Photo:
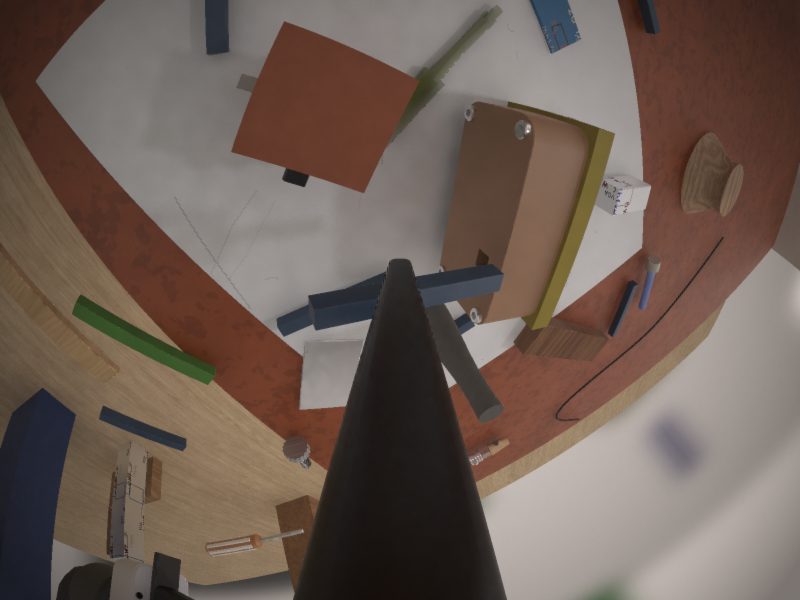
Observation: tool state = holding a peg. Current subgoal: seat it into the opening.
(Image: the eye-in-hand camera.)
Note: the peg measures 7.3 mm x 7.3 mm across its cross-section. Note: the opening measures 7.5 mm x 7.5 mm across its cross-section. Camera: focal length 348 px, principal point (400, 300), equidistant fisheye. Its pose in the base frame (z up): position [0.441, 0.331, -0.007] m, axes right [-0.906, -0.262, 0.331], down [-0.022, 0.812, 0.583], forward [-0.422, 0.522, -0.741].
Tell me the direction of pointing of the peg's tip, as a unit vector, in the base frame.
[-0.98, -0.18, -0.09]

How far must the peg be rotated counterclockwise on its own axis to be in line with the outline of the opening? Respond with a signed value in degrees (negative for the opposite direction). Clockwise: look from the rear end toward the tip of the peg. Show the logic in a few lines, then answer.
Across its tip, its midline runs from (492, 286) to (497, 268)
Matched to the opening, that would run from (492, 286) to (497, 268)
So it's rolled about 0°
Answer: 0

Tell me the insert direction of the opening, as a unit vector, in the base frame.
[-0.98, -0.17, 0.00]

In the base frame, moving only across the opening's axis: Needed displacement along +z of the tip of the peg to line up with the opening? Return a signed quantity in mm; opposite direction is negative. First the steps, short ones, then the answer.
Move down in the image ≈ -6.4 mm, along [-0.14, 0.81, 0.57]
Move farther from the camera ≈ 14.4 mm, along [-0.10, 0.56, -0.82]
z: -6.4 × 0.57 + 14.4 × -0.82 = -15.5 mm
Answer: -15.5

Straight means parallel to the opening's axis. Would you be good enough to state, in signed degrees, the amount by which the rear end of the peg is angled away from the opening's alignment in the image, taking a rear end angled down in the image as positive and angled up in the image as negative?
+3°

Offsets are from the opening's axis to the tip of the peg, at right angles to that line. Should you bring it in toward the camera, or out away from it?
Out away from it

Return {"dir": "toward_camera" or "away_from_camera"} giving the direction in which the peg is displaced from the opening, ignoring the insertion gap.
{"dir": "toward_camera"}

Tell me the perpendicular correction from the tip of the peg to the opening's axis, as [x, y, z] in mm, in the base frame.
[-0.5, 2.8, -15.5]

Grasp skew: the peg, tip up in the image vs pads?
No

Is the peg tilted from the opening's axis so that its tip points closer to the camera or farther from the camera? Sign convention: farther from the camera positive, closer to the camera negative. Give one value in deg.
4

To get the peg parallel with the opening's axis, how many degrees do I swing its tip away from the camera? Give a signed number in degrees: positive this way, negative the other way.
-4
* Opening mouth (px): (482, 261)
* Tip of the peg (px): (495, 277)
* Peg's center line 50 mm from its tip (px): (357, 304)
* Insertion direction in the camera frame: [0.94, -0.12, 0.33]
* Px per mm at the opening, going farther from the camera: 1.4
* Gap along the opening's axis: 4.5 mm
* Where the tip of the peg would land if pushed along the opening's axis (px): (505, 276)
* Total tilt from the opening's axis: 5°
